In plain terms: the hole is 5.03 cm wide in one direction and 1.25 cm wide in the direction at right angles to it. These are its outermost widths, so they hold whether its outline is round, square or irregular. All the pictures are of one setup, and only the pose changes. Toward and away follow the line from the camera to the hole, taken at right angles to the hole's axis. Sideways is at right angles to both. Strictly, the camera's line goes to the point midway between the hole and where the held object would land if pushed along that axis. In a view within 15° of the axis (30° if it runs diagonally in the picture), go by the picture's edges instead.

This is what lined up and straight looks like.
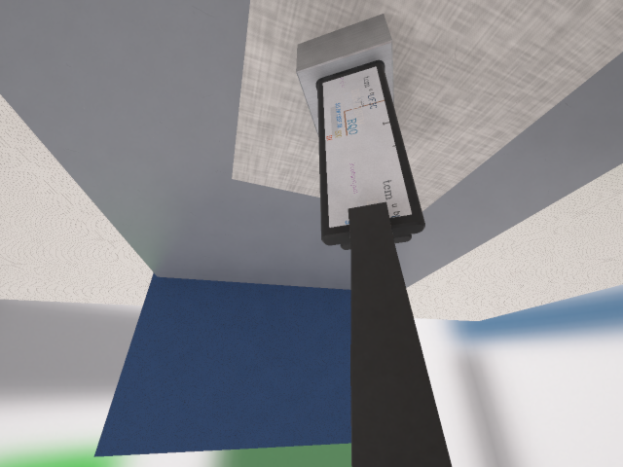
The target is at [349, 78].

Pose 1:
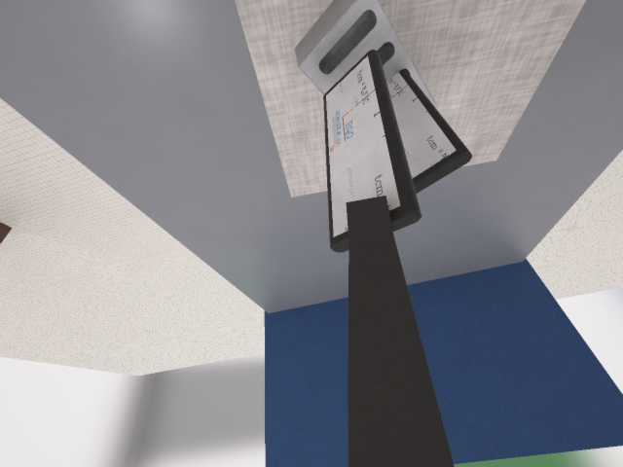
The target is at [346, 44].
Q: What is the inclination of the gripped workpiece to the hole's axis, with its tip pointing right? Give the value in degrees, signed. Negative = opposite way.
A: 9

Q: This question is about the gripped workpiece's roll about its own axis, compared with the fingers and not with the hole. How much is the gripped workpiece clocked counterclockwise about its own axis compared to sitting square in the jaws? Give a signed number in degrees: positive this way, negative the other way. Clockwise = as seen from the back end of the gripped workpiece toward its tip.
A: 29

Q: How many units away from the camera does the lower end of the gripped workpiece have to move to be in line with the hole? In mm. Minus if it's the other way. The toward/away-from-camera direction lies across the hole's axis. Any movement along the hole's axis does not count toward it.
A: -10

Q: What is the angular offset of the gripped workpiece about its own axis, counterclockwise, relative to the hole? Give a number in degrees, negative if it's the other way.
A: 3

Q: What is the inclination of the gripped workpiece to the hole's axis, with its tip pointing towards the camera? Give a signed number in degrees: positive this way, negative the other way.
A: 2
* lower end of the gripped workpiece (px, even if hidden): [349, 78]
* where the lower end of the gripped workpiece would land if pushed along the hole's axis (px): [343, 64]
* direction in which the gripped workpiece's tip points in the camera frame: [0.00, -0.87, 0.50]

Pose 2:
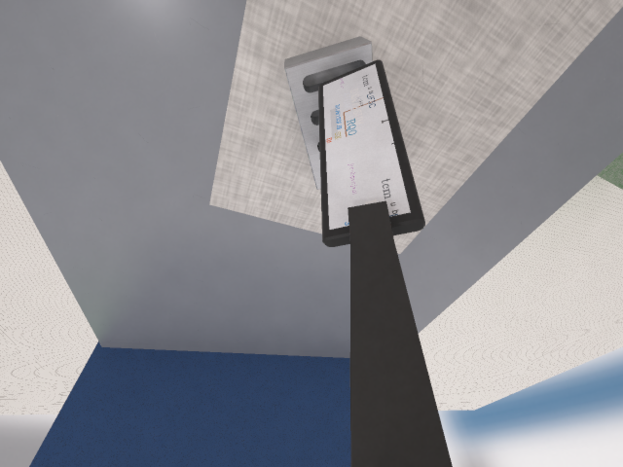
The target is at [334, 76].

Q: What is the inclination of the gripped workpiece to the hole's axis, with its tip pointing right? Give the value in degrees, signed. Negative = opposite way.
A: 4

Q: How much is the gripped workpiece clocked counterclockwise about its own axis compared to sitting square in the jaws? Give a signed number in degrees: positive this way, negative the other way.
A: 6

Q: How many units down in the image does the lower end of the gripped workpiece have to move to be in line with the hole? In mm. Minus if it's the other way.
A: 2

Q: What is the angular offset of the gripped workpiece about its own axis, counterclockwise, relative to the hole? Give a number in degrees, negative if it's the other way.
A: 10

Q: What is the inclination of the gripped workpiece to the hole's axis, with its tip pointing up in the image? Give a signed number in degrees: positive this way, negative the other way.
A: 18
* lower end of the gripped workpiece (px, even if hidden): [349, 78]
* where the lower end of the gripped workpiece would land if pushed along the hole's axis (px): [345, 73]
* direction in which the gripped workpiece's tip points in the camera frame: [0.00, -0.87, 0.50]

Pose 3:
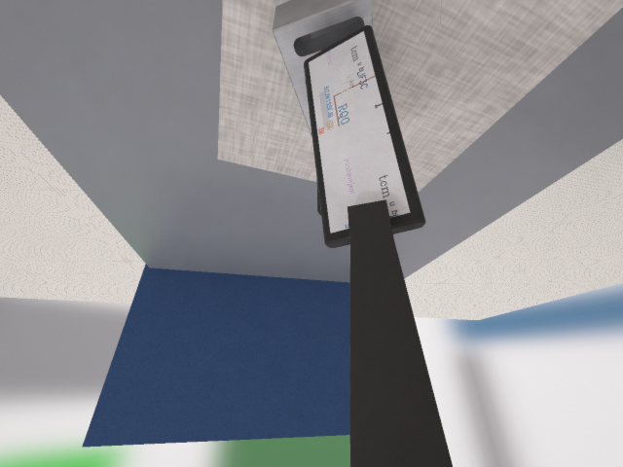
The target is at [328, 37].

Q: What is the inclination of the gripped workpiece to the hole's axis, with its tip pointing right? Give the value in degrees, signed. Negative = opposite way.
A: -4

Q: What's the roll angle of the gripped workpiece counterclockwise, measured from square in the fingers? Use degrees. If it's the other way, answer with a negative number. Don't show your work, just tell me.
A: 10

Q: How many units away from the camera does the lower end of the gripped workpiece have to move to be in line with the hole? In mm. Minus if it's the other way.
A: 0

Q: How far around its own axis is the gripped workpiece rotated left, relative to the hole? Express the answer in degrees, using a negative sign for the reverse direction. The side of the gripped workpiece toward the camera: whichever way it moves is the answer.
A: 10

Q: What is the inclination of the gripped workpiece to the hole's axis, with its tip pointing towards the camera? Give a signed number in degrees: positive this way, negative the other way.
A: 10
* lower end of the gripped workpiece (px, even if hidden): [336, 49]
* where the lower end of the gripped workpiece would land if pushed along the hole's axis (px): [335, 35]
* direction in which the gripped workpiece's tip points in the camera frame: [-0.09, -0.93, 0.36]

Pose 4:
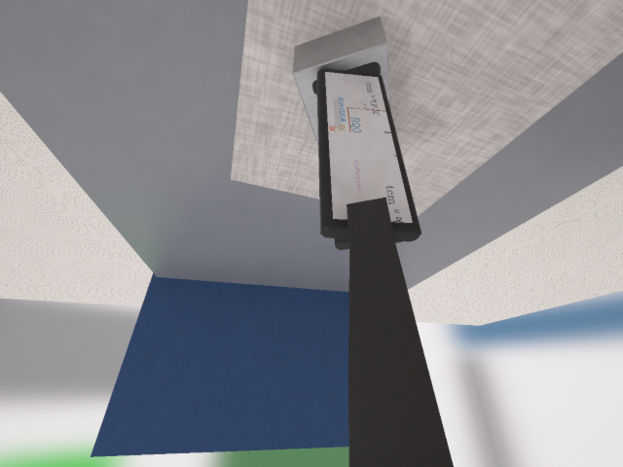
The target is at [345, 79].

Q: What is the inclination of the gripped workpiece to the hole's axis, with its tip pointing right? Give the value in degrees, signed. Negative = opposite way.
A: 0

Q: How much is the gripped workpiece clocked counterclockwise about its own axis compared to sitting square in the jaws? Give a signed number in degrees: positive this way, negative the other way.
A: -23

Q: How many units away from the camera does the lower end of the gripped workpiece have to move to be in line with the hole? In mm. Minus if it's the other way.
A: 1

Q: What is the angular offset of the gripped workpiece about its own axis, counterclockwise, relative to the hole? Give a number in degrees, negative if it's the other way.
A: -23

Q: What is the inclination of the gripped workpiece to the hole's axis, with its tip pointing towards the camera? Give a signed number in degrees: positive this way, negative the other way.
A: 1
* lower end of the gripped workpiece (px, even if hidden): [349, 78]
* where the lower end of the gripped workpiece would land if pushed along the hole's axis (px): [349, 77]
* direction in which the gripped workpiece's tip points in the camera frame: [0.00, -0.87, 0.50]

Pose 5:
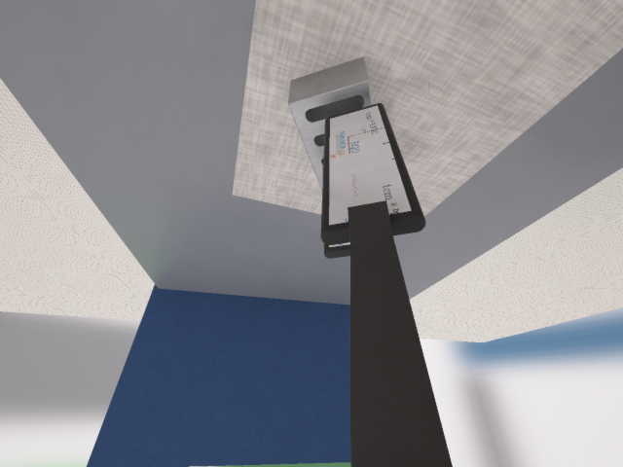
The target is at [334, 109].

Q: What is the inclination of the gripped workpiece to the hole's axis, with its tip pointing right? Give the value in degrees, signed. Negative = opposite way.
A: 0

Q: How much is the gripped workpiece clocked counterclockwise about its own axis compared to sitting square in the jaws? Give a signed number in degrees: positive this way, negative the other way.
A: 0

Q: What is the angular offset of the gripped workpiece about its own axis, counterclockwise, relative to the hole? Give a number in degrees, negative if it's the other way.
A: 0

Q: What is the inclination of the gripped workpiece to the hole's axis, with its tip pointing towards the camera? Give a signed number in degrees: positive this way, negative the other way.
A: -10
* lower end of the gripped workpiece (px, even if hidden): [353, 116]
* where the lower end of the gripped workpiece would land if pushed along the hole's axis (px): [352, 108]
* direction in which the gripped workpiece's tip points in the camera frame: [0.05, -0.73, 0.68]

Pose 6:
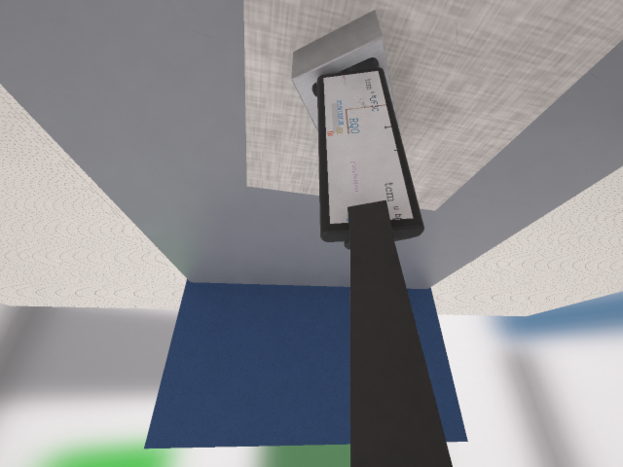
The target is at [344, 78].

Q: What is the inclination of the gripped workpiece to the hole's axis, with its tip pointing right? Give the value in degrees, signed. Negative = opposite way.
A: 0

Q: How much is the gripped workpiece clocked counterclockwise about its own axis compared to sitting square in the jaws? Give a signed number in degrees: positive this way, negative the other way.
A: -10

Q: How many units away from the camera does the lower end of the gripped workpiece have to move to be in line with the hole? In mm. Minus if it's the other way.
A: 0

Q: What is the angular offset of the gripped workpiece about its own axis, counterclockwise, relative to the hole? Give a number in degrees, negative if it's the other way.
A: -17

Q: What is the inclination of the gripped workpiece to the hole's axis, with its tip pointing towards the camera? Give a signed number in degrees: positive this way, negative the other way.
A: 0
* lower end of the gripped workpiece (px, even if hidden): [349, 77]
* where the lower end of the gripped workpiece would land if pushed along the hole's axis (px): [349, 77]
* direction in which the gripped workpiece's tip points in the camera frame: [0.00, -0.87, 0.50]
